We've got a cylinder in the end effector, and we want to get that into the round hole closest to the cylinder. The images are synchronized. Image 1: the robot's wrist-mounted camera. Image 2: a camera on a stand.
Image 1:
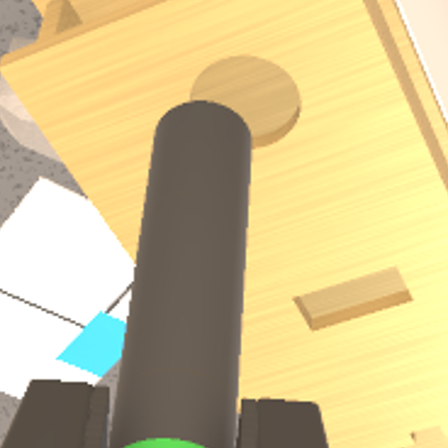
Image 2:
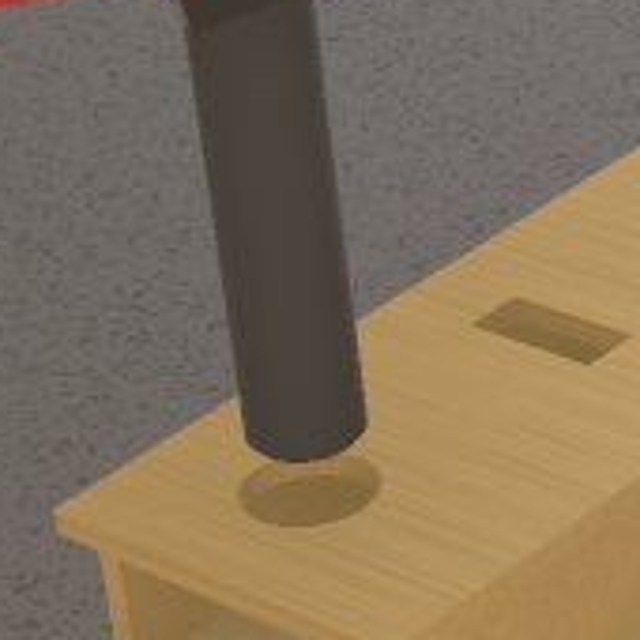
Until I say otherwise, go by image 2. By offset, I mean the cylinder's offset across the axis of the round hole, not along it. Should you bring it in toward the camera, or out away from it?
Out away from it
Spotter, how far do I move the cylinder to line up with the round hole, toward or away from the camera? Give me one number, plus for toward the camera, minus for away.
-5.2 mm
